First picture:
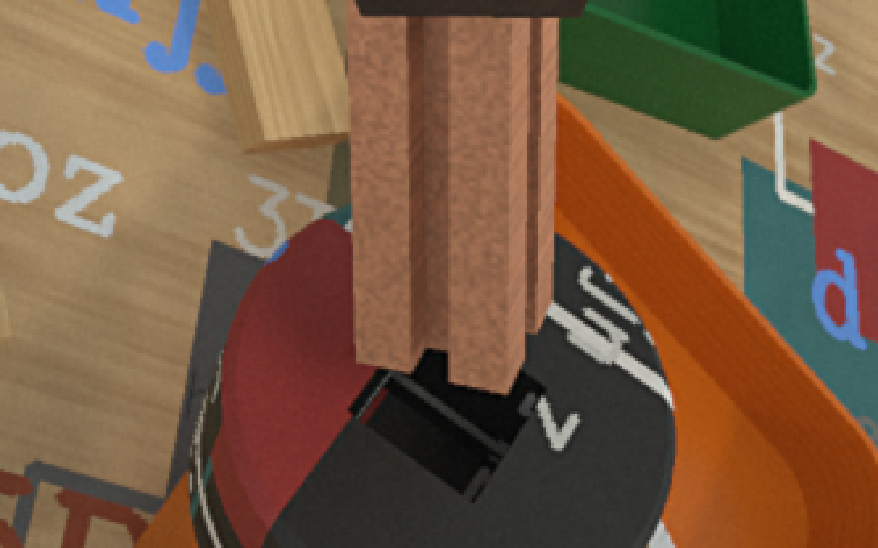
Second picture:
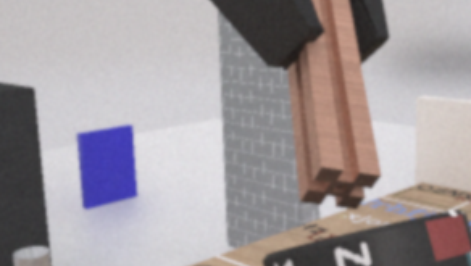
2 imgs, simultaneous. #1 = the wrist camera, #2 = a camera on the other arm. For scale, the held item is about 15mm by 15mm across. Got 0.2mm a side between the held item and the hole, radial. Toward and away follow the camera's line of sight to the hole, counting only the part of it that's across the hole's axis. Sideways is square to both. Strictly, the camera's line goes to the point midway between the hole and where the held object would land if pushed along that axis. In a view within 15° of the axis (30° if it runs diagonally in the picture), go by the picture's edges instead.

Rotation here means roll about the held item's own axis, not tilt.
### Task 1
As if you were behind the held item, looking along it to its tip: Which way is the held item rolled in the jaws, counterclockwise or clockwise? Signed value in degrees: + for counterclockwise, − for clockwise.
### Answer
-18.2
